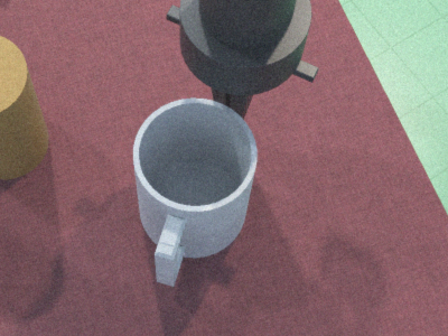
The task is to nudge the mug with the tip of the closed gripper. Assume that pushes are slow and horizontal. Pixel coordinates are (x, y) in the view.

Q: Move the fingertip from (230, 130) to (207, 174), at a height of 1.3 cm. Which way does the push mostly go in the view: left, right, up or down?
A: down

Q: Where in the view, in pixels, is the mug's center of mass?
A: (191, 193)

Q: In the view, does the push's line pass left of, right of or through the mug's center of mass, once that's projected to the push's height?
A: Through it

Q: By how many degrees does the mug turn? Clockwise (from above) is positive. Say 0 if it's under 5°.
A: 0
